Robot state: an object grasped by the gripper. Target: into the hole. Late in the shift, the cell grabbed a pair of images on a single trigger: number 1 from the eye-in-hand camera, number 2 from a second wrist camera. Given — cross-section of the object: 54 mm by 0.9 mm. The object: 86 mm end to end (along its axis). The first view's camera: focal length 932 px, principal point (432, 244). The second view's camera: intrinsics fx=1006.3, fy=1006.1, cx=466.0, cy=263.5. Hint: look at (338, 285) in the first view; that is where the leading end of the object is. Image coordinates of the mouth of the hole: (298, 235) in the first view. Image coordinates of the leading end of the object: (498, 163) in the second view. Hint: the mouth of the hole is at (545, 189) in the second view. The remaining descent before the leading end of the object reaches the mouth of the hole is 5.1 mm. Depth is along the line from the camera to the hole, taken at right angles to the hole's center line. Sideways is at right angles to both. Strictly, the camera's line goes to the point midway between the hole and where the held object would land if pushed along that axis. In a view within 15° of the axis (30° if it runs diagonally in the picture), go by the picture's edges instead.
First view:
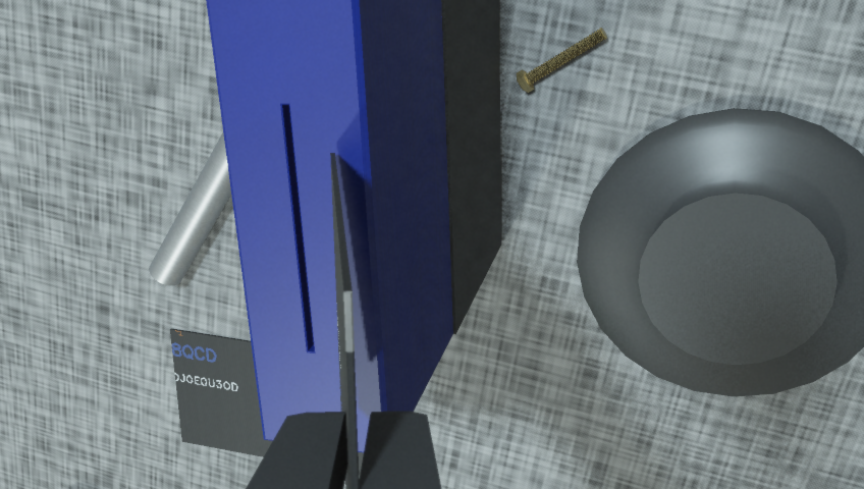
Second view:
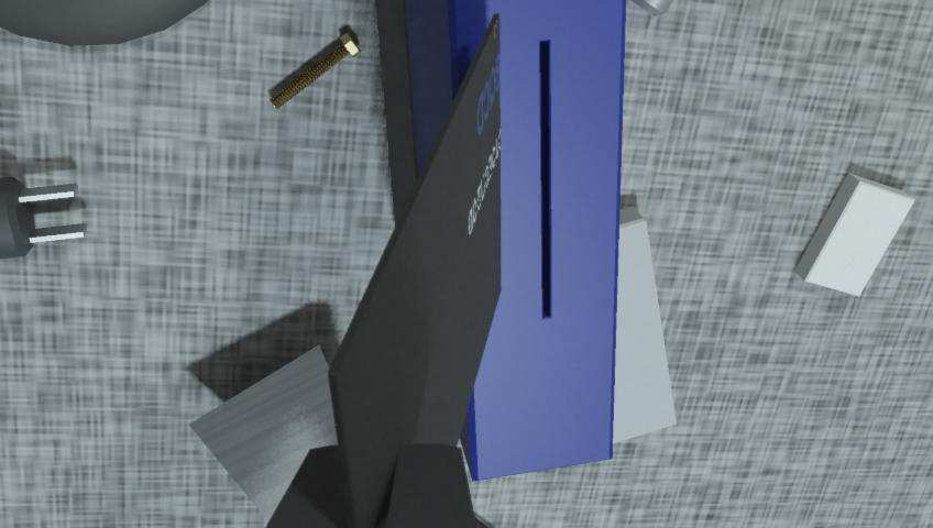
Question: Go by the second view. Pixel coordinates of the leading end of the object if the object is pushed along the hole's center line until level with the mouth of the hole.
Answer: (492, 152)

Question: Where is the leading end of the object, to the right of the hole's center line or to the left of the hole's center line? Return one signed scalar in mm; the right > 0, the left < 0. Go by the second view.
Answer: -10

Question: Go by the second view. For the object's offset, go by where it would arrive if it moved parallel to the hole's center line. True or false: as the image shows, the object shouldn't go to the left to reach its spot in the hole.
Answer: True

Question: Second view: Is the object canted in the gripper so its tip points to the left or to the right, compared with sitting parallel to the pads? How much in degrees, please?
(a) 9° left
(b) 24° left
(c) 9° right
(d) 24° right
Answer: c

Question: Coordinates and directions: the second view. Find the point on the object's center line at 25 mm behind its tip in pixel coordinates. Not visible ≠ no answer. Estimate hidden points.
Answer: (470, 243)

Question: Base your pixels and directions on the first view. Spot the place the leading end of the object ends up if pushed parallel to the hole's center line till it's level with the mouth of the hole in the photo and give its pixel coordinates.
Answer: (346, 275)

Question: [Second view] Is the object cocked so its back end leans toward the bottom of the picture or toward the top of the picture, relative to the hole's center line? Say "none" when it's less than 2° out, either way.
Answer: Down

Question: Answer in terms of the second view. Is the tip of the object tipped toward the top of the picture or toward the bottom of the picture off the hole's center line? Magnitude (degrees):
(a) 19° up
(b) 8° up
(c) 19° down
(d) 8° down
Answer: b

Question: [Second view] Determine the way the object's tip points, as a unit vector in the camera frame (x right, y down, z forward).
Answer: [0.20, -0.57, 0.80]

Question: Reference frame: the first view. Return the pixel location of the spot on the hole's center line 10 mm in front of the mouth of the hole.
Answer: (278, 254)

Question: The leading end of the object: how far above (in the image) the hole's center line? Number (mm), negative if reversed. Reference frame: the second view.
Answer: +8

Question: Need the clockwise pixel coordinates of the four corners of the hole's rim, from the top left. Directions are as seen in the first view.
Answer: (281, 108), (289, 109), (313, 349), (307, 348)

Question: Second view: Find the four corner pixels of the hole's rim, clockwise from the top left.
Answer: (540, 46), (549, 45), (550, 313), (543, 314)

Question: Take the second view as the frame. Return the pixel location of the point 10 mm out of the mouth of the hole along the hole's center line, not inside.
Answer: (560, 211)

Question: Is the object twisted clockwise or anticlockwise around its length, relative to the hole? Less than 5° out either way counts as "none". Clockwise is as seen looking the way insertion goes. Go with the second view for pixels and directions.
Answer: none

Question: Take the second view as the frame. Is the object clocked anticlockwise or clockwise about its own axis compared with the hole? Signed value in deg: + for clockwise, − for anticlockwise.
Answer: +1

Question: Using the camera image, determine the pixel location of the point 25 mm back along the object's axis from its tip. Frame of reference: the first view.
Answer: (341, 329)
